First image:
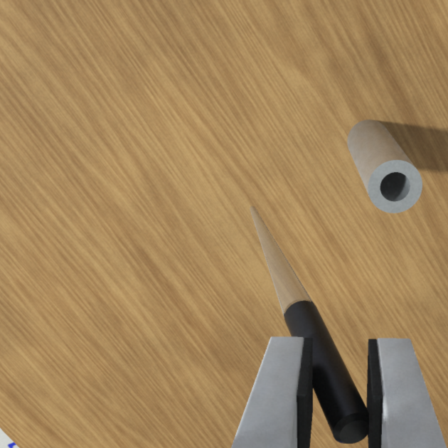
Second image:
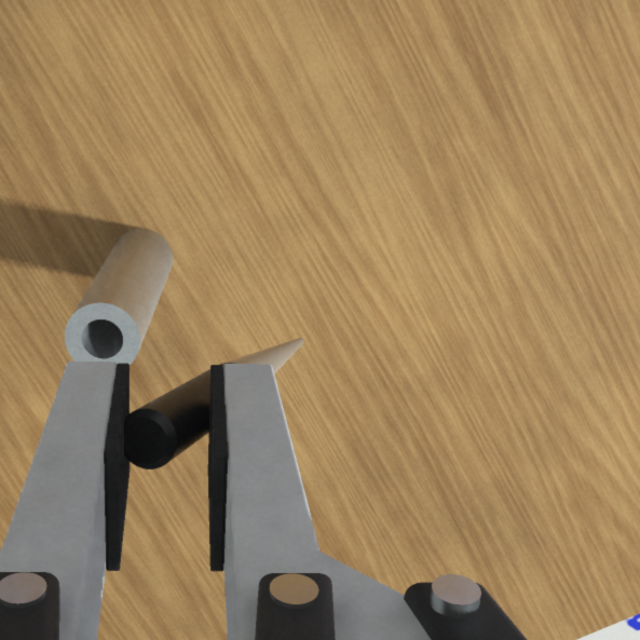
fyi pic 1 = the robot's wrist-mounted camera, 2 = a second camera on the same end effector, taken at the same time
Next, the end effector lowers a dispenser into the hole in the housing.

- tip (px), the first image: (252, 208)
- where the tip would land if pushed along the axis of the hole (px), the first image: (253, 202)
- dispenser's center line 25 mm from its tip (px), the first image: (272, 252)
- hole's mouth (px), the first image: (395, 186)
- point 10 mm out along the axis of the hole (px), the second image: (94, 355)
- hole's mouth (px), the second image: (102, 339)
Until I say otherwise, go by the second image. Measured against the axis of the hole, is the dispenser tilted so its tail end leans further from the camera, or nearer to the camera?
nearer
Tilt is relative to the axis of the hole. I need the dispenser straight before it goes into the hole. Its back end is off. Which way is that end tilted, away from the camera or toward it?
Toward the camera.
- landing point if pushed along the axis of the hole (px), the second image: (300, 331)
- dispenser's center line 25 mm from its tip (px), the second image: (271, 359)
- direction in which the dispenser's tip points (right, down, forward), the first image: [-0.29, -0.54, 0.79]
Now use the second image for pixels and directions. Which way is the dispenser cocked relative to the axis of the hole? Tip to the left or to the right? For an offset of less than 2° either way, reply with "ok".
right
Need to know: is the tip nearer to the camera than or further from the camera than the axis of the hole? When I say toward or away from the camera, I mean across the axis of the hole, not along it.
nearer
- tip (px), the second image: (300, 341)
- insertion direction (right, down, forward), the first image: [-0.06, -0.38, 0.92]
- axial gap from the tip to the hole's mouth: 0.6 cm
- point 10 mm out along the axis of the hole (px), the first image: (400, 196)
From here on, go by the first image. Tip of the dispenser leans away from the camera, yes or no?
No
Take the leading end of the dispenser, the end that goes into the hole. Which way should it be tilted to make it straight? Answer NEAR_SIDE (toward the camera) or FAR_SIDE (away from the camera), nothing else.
FAR_SIDE
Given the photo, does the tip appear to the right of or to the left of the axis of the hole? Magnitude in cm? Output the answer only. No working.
4.3 cm left
